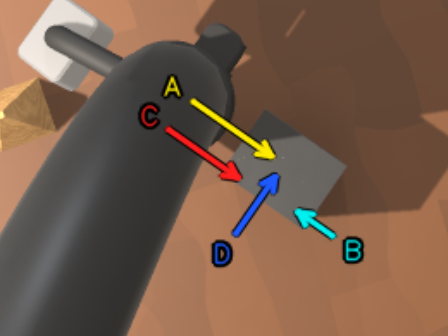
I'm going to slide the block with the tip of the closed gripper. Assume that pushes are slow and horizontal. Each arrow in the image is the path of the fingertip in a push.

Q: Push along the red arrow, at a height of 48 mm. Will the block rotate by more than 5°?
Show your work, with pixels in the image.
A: The push goes from (168, 129) to (237, 177).
In the image, it goes mostly right.
The center of mass is at (283, 166).
The push's line passes below the center of mass.
Pushing right, below the center of mass, turns it counterclockwise.
Answer: Yes
